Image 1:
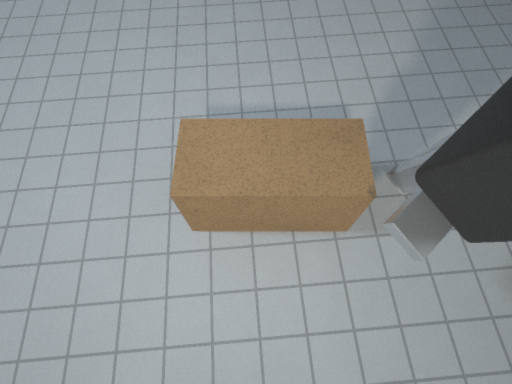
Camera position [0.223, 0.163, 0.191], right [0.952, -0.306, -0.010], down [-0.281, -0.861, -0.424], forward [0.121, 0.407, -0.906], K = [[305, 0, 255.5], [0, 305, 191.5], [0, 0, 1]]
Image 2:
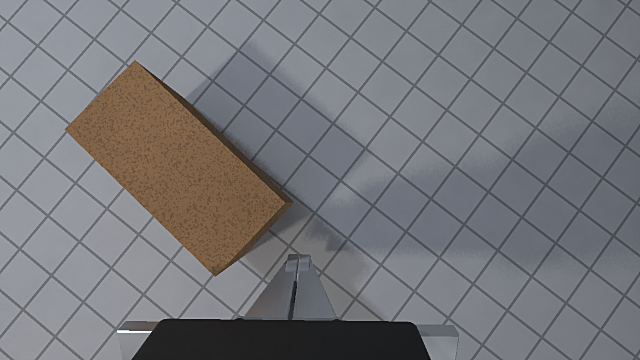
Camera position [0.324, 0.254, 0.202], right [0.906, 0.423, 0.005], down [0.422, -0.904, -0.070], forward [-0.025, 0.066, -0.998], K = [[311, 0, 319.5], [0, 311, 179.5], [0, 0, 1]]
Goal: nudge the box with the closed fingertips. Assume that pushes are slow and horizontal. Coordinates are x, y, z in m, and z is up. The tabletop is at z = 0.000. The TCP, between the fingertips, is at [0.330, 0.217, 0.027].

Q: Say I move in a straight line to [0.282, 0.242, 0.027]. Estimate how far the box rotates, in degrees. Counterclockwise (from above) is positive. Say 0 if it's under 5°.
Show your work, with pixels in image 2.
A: The push goes from [299, 266] to [241, 189].
In image 2, it goes mostly up.
The center of mass is at [197, 171].
The push's line passes right of the center of mass.
Pushing up, right of the center of mass, turns it counterclockwise.
Answer: 8
